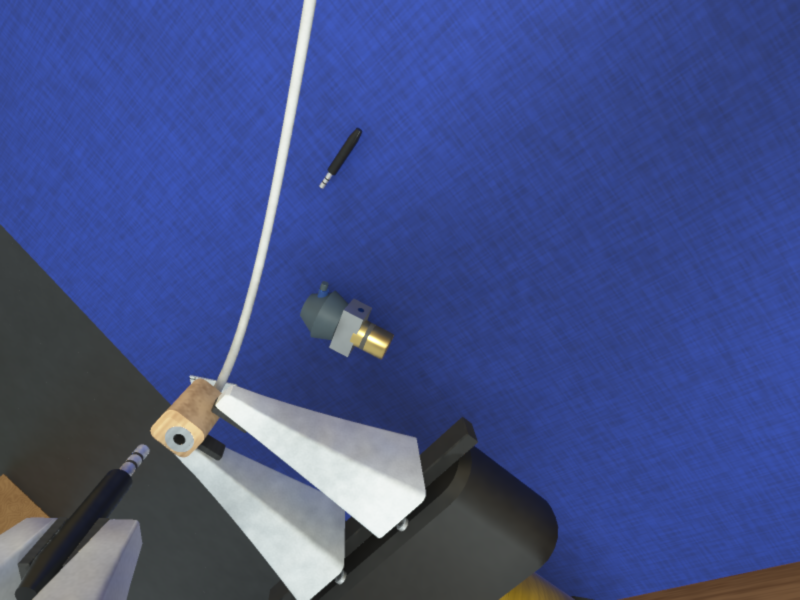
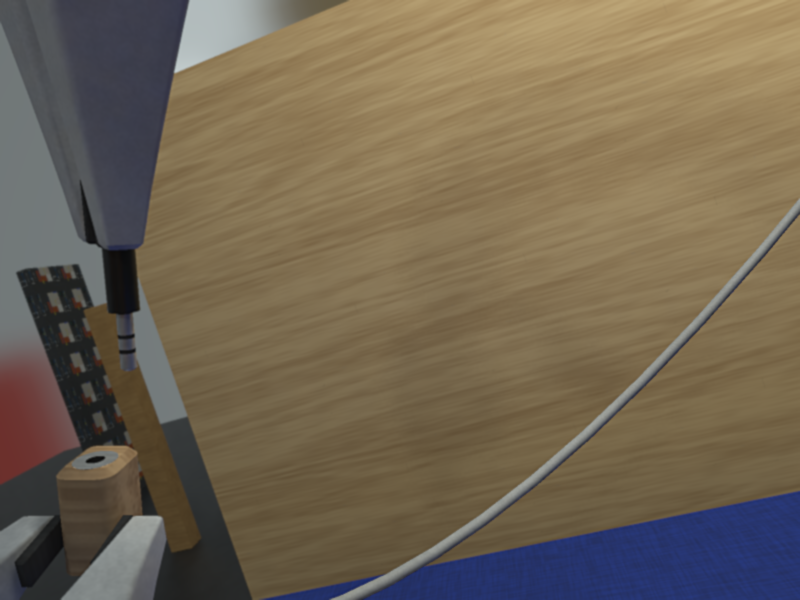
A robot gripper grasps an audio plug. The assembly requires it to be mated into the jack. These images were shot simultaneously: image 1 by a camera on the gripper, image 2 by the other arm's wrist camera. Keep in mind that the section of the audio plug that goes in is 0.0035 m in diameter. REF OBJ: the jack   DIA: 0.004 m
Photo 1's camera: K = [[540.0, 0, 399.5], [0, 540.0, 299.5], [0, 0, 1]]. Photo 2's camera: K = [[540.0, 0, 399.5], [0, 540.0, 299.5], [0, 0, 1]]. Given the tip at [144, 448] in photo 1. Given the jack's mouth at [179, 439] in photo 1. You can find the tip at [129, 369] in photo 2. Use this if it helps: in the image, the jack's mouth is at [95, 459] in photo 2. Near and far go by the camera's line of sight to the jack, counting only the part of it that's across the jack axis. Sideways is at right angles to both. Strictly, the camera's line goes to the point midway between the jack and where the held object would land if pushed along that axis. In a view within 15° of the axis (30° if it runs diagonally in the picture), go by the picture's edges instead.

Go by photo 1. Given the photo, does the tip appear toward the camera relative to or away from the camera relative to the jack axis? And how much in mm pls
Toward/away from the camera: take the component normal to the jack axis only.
toward, 6 mm

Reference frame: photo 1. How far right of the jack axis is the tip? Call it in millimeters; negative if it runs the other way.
-6

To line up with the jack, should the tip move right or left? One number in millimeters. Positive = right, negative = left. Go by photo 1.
6

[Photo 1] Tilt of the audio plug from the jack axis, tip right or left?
left

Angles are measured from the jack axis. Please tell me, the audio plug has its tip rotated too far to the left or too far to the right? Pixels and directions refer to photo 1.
Too far to the left.
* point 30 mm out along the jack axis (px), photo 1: [130, 500]
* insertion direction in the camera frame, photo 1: [0.04, -0.29, 0.96]
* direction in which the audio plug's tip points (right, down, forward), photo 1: [0.00, -0.31, 0.95]
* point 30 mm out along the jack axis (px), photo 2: [83, 330]
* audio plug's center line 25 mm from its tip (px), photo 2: [119, 263]
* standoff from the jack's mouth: 19 mm
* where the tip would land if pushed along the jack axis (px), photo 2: [135, 447]
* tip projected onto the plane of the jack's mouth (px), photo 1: [174, 414]
